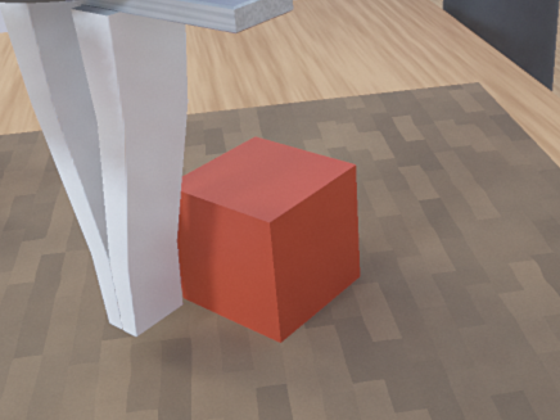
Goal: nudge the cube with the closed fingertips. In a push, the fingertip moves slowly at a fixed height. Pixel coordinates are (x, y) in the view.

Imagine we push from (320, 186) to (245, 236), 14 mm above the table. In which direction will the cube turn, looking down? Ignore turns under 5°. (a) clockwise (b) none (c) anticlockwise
c
